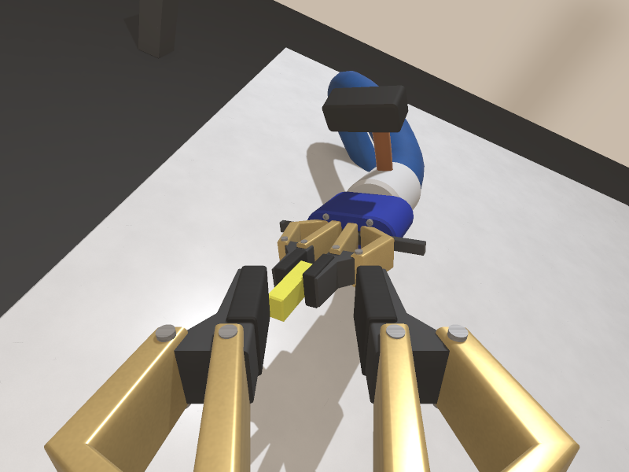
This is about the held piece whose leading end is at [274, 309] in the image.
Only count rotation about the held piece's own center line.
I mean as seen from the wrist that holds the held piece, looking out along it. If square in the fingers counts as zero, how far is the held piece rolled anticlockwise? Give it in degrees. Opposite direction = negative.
7
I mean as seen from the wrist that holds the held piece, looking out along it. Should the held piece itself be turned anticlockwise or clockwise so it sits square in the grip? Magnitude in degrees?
7° clockwise
